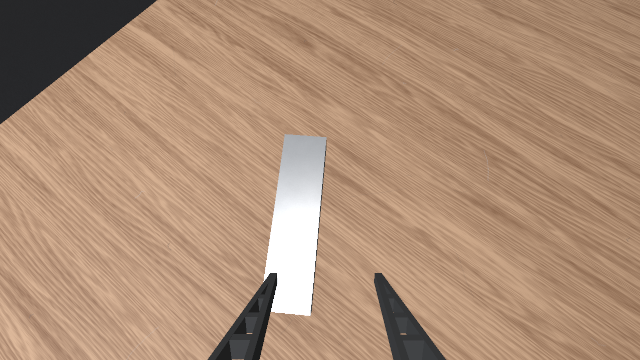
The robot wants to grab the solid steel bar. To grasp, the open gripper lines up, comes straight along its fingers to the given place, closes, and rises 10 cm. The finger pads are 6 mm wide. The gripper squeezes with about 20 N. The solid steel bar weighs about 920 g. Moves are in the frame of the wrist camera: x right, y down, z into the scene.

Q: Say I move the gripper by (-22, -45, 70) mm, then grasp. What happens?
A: The fingers miss it, and close on air.

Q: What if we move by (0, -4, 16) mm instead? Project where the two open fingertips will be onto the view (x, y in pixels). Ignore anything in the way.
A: (281, 262) and (369, 262)
